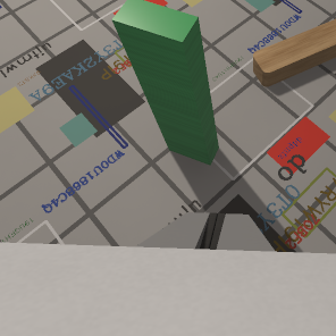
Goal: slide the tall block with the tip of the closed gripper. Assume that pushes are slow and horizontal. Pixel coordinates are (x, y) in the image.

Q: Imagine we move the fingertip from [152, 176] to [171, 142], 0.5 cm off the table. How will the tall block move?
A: It slides, and turns clockwise by about 25° (seen from above).
